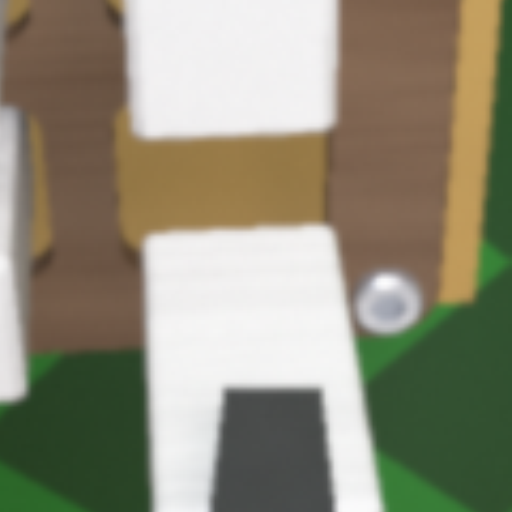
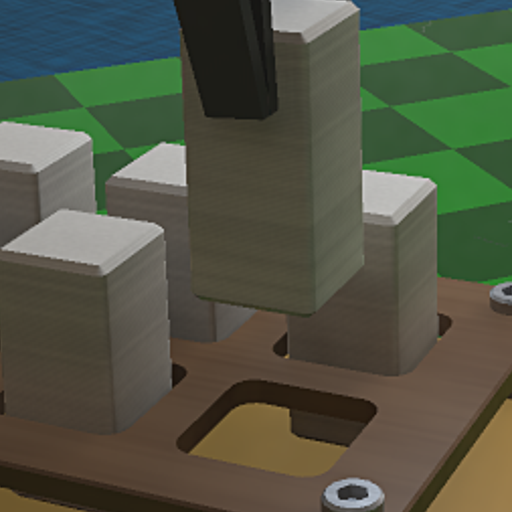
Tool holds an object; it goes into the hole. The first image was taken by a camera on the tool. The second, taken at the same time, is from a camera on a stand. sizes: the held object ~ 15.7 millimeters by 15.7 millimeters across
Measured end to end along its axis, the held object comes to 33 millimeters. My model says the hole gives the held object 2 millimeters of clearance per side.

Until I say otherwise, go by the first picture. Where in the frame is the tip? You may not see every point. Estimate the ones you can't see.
[239, 297]
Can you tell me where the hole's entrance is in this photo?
[223, 185]
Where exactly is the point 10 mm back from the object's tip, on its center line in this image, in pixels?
[247, 375]
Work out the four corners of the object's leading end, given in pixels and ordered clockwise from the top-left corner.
[154, 236], [321, 228], [318, 355], [161, 363]
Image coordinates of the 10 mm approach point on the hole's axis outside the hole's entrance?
[230, 250]
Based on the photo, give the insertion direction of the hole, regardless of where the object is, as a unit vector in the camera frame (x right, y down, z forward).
[-0.08, -0.70, 0.71]
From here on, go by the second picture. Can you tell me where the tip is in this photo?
[279, 285]
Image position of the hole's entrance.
[278, 425]
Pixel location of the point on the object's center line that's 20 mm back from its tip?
[274, 123]
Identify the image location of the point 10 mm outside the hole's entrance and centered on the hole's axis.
[275, 349]
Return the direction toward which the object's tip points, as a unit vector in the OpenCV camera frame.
[0.02, 0.96, 0.27]
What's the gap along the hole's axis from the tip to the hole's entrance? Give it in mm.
17.8 mm
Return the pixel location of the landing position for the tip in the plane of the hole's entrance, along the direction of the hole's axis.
[283, 422]
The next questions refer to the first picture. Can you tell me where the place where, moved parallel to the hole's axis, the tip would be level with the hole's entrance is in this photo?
[227, 177]
